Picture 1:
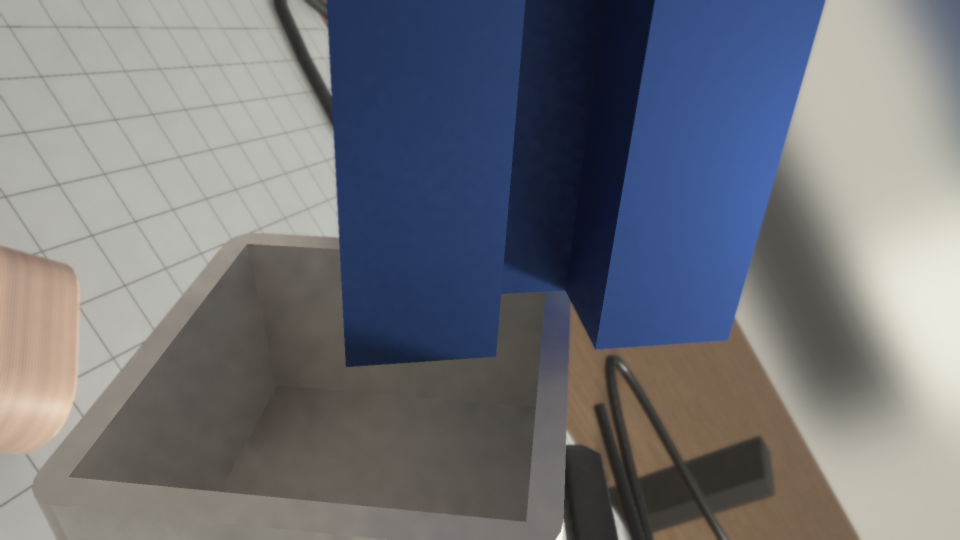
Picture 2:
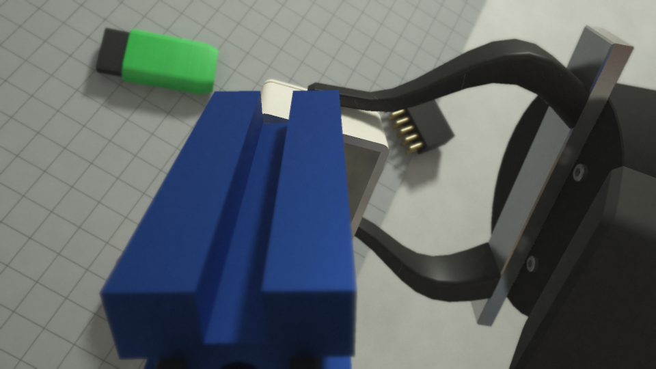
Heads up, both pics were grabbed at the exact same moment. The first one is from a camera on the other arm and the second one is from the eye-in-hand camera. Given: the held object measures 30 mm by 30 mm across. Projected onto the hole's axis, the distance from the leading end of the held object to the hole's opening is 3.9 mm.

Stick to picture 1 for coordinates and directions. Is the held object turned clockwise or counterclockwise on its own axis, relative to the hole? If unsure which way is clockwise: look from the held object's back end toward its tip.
counterclockwise
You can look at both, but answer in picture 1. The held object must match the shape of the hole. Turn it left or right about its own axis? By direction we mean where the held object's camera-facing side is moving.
left
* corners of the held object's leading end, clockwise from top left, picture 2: (214, 91), (338, 90), (338, 196), (227, 197)
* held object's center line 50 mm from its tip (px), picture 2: (258, 273)
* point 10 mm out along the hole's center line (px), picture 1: (340, 249)
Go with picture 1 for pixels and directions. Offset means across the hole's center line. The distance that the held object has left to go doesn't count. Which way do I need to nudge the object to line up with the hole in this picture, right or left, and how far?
Left, 14.0 mm
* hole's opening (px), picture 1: (352, 349)
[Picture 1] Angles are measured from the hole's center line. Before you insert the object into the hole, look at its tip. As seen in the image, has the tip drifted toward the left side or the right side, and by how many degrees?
The left side, 3.6 degrees
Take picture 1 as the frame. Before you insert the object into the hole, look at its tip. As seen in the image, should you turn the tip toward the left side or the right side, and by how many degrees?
The right side, 3.6 degrees
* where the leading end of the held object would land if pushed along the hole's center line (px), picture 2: (280, 139)
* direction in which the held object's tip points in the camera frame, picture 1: [-0.05, 0.85, 0.52]
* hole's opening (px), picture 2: (307, 186)
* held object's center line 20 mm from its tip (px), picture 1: (523, 35)
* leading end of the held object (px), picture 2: (280, 147)
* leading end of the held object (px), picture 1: (505, 254)
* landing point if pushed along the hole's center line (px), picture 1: (504, 288)
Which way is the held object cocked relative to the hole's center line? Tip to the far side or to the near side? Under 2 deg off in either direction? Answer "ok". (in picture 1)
ok
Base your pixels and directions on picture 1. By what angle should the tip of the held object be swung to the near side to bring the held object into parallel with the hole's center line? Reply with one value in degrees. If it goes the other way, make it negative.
-1.2
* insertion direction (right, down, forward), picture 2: [-0.03, -0.55, 0.84]
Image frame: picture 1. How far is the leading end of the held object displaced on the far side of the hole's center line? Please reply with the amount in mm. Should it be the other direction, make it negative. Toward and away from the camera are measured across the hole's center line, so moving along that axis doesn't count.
+7.9
